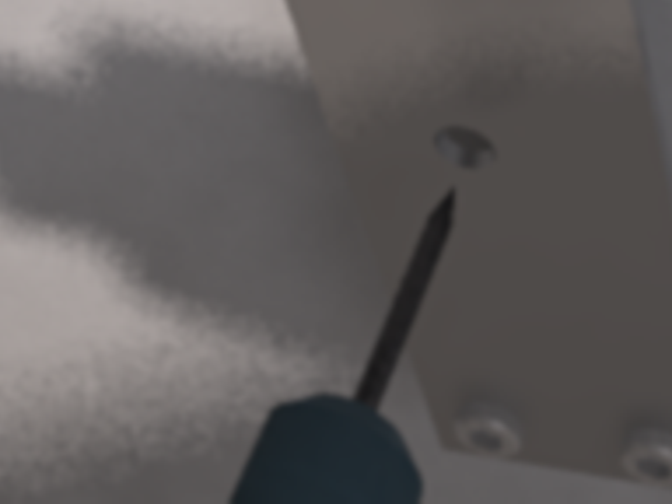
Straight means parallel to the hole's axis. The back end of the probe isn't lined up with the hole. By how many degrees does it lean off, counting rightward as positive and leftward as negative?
-5°

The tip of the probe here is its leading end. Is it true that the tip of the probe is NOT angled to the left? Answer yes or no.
yes

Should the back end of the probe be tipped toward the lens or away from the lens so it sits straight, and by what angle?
Toward the lens, 6°

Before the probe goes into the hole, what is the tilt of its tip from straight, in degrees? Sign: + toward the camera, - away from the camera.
+6°

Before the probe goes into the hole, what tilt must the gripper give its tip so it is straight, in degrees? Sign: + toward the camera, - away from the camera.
-6°
